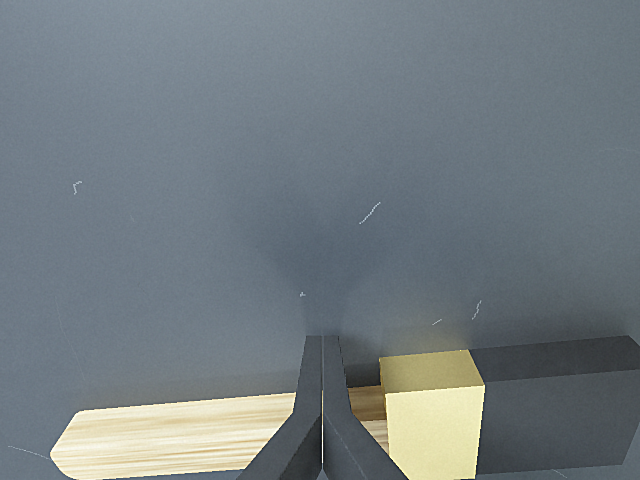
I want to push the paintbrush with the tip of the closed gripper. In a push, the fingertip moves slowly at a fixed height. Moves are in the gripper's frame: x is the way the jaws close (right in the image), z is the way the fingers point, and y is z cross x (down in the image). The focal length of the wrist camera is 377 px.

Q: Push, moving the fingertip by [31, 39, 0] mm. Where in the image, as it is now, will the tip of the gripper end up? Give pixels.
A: [419, 452]

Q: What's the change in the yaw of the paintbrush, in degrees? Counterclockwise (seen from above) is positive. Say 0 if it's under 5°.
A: 0
